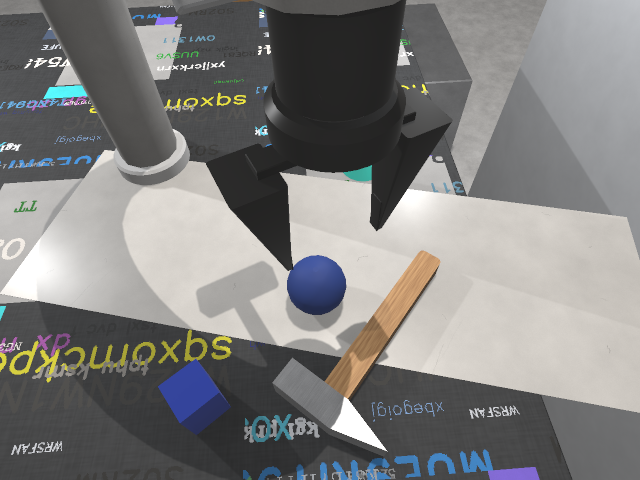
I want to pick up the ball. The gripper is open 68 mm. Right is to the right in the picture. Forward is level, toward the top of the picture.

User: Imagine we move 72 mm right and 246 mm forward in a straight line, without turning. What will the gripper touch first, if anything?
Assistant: Nothing
